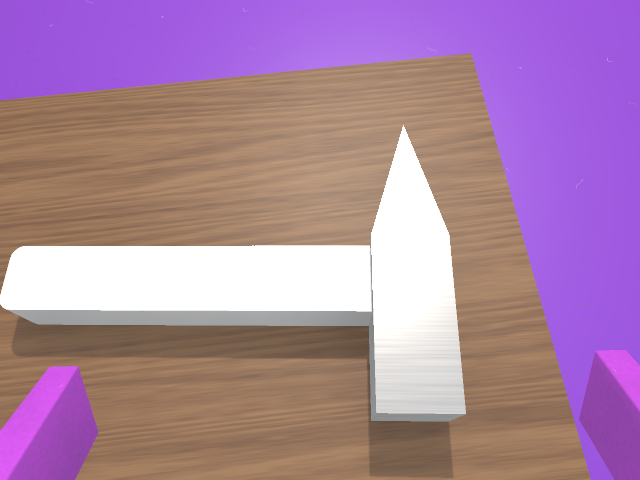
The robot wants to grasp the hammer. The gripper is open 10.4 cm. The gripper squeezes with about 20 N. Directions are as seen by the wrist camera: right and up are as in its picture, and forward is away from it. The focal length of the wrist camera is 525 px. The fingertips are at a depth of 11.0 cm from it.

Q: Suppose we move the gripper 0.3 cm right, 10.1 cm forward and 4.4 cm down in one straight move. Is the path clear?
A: No.

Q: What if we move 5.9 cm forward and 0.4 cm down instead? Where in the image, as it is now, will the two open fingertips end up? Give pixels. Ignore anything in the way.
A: (169, 357) and (492, 348)

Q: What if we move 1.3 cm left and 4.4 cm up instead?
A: (27, 190) and (523, 172)
